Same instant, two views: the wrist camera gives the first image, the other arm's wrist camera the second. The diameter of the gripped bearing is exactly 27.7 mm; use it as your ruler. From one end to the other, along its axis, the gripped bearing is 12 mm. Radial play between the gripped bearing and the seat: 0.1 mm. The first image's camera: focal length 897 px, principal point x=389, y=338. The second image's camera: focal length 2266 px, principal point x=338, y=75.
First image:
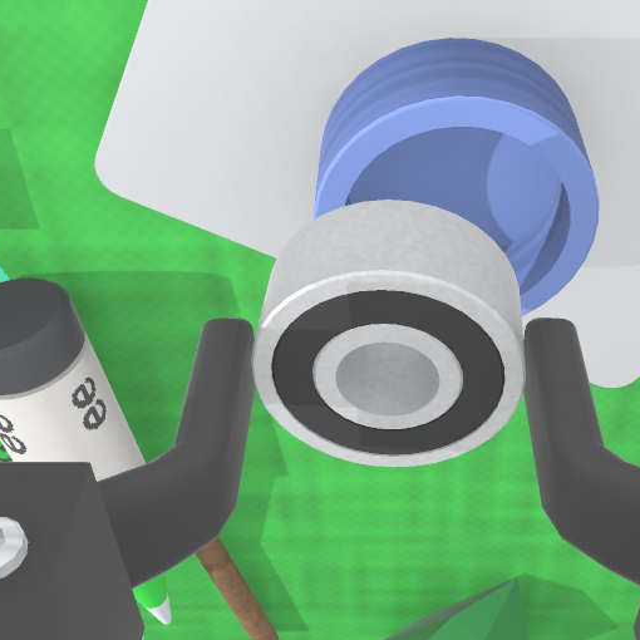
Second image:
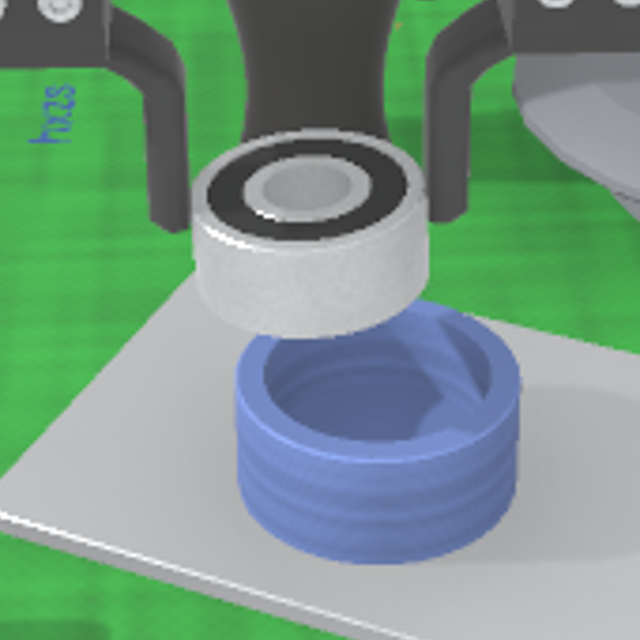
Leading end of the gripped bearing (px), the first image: x=393, y=305
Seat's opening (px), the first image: x=455, y=228
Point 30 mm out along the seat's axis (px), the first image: x=472, y=407
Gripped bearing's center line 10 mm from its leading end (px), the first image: x=388, y=368
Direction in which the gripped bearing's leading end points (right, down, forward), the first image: [0.06, -0.67, 0.74]
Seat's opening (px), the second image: x=377, y=372
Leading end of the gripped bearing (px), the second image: x=313, y=271
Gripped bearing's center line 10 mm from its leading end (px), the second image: x=307, y=199
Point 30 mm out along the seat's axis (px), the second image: x=378, y=159
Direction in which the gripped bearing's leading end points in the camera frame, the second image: [0.06, 0.88, 0.47]
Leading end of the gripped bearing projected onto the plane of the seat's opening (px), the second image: x=314, y=374
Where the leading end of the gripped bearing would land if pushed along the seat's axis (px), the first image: x=393, y=227
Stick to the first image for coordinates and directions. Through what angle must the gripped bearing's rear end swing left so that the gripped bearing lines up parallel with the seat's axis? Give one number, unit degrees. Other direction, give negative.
-3
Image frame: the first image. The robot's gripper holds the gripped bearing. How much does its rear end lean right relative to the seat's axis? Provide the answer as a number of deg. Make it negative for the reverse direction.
-3
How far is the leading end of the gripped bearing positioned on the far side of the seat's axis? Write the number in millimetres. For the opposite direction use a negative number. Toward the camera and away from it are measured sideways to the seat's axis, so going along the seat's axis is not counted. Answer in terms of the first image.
-0.7
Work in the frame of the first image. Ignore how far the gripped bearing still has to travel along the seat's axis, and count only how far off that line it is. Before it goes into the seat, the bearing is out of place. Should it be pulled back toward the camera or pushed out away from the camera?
Pushed out
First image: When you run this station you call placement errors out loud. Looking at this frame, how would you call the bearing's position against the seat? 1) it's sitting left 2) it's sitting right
1
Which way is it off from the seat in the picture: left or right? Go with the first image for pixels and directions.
Left
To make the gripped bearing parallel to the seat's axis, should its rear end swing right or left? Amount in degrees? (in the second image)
Right, 3°
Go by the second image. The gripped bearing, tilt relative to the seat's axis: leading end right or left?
Right
